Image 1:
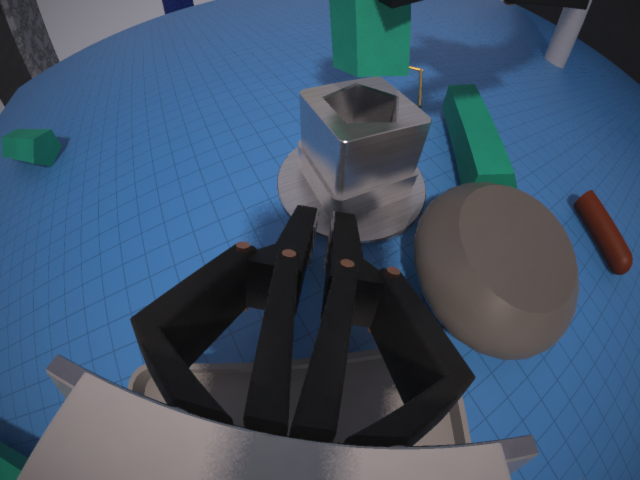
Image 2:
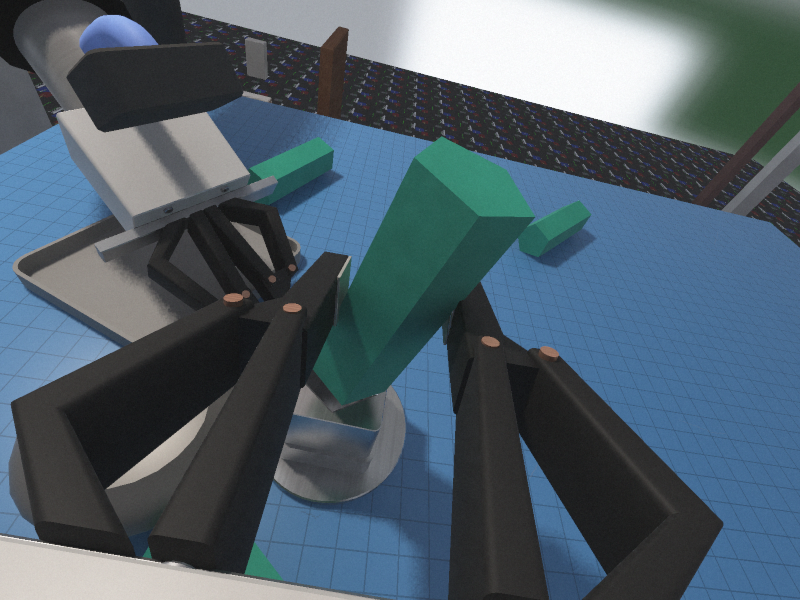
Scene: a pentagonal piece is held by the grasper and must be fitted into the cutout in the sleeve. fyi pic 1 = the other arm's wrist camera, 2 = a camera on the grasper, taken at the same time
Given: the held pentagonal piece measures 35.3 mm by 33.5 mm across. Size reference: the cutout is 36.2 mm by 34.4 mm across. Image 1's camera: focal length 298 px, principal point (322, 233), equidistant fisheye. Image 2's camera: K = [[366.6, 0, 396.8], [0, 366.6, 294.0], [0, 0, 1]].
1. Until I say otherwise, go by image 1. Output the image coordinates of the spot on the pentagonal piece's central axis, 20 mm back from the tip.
(373, 25)
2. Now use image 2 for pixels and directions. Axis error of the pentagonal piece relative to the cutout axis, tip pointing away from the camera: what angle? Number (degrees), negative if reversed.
+0.7
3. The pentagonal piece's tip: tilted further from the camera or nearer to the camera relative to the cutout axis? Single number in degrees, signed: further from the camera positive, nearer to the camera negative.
+0.7
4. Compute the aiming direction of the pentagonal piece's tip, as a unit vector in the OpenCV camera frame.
[-0.40, 0.62, 0.68]
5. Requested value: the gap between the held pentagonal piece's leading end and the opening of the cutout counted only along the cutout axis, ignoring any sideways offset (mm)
16
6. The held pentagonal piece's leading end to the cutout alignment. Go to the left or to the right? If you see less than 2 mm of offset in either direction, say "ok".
left
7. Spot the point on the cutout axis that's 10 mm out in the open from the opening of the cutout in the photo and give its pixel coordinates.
(344, 364)
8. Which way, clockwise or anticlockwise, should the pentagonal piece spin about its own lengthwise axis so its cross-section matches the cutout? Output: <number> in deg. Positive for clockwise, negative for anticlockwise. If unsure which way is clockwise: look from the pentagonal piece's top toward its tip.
0.0
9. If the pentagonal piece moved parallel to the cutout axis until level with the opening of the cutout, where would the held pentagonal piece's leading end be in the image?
(347, 386)
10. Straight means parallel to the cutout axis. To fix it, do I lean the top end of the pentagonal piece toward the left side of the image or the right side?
Left side
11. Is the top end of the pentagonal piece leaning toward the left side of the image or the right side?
Right side
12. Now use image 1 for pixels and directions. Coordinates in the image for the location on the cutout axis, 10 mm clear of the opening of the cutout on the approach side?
(366, 84)
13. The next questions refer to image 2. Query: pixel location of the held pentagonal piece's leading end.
(351, 368)
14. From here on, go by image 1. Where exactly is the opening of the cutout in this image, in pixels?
(364, 102)
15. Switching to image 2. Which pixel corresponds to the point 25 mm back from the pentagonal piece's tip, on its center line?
(370, 338)
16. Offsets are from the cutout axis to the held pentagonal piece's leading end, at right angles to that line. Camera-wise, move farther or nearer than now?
Farther
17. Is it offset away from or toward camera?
Toward
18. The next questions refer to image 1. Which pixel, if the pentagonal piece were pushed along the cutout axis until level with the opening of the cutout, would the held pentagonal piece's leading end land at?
(369, 97)
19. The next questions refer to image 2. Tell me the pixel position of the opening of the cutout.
(341, 375)
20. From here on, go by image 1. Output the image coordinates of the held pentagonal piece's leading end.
(373, 67)
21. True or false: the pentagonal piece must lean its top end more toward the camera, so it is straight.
True
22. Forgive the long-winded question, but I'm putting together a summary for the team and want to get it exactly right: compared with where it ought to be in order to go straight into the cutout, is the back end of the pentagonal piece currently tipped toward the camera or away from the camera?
Away
